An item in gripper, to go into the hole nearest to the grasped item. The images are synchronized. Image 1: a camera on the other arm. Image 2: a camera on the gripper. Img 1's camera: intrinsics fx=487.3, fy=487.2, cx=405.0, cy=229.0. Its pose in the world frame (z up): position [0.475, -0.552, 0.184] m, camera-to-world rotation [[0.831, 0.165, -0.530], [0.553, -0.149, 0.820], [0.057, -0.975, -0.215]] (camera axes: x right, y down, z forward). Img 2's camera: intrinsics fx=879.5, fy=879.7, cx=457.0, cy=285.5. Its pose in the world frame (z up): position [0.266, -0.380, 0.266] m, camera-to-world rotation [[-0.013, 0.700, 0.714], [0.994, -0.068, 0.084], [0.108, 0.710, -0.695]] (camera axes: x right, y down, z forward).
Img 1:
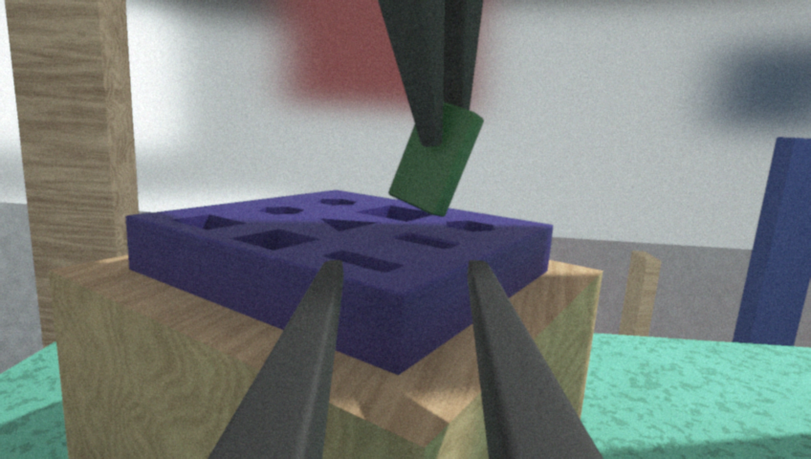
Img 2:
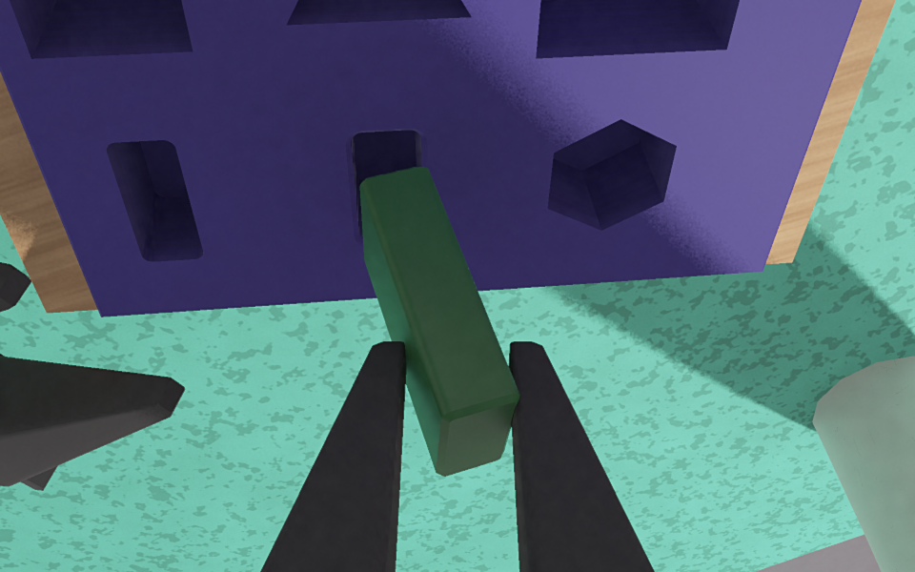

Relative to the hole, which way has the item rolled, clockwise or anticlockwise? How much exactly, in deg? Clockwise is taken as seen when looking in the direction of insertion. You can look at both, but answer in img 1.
anticlockwise, 0.4°
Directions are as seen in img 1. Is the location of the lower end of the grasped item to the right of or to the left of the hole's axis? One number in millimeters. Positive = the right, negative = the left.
-5.1
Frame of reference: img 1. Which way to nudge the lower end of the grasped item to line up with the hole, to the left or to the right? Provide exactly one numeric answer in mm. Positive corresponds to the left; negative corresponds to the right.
-5.1
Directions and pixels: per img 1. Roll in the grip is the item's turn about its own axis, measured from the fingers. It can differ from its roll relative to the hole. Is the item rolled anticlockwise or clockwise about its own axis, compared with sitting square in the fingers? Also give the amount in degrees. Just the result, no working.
clockwise, 3.4°
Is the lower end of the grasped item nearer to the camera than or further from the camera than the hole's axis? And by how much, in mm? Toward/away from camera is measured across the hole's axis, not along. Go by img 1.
further, 3.4 mm
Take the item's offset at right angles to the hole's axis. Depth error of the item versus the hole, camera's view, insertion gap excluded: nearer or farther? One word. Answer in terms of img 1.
farther
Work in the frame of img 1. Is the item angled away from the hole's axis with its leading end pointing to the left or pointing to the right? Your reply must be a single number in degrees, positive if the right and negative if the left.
-18.1
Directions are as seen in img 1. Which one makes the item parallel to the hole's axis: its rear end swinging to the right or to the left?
left
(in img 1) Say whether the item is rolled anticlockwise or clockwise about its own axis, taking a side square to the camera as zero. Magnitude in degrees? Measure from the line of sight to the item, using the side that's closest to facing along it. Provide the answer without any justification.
clockwise, 29.1°
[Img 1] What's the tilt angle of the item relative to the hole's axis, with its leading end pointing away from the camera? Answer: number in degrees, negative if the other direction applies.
-4.4
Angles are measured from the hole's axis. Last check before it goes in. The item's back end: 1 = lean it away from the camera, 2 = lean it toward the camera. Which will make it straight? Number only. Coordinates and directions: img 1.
2
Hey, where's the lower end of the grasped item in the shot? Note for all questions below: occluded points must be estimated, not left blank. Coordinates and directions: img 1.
(415, 206)
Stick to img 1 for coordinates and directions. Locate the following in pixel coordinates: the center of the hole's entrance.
(425, 240)
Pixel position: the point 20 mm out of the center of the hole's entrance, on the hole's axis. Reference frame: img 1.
(428, 193)
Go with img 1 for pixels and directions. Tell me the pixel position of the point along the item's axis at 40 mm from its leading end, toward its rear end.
(451, 116)
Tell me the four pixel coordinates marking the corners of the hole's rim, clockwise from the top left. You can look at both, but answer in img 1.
(391, 237), (408, 232), (459, 243), (445, 248)
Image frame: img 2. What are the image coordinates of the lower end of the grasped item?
(393, 213)
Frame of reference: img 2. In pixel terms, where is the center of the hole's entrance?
(389, 191)
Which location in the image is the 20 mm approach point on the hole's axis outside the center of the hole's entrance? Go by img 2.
(395, 263)
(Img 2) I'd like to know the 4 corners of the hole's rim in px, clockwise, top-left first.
(350, 136), (421, 132), (423, 239), (360, 243)
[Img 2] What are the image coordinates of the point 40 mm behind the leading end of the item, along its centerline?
(468, 417)
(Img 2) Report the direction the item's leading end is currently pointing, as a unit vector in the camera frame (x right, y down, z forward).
[-0.32, -0.82, 0.48]
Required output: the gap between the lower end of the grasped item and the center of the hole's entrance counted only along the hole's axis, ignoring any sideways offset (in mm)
13.8 mm
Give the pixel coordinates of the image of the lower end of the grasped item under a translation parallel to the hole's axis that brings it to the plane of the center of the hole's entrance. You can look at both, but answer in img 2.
(389, 165)
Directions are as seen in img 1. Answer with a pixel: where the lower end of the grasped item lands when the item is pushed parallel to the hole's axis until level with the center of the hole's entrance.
(413, 237)
